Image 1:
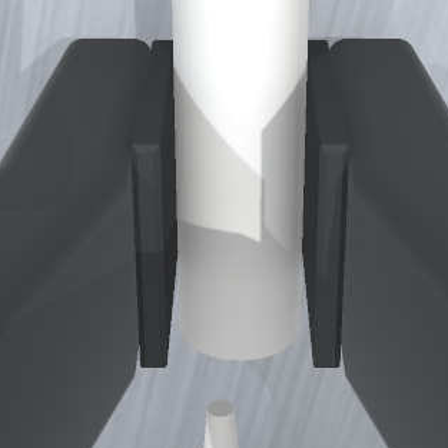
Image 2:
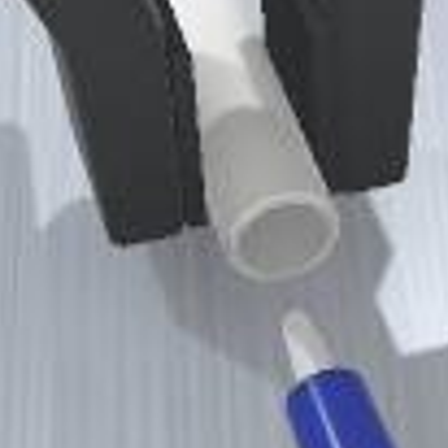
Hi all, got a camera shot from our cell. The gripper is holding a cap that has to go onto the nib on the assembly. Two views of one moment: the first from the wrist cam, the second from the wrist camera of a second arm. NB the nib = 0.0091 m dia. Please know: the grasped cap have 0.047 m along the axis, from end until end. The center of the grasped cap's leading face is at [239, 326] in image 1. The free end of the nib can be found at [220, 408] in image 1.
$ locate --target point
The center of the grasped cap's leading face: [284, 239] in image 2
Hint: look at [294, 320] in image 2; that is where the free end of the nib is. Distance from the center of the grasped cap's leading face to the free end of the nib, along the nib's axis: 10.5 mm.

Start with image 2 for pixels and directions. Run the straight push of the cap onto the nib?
Not yet. Move the cap 2 mm left. Then push it straight on.
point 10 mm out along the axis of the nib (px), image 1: [219, 327]
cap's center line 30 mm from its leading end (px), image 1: [240, 43]
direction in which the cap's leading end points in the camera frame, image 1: [0.00, 0.91, 0.40]
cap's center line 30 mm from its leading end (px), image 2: [208, 55]
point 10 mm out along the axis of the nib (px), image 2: [266, 251]
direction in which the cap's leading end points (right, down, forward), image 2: [0.26, 0.71, -0.65]
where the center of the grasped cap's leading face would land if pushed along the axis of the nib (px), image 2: [313, 312]
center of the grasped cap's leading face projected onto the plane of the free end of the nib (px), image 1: [239, 411]
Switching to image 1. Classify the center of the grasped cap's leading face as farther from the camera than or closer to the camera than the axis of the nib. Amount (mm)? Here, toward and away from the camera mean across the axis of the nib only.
closer, 1 mm
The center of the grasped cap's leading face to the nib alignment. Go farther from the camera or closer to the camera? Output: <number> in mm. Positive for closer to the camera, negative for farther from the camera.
-1
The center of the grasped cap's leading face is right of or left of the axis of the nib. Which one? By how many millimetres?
right, 2 mm
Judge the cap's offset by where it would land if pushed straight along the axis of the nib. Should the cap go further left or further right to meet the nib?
left
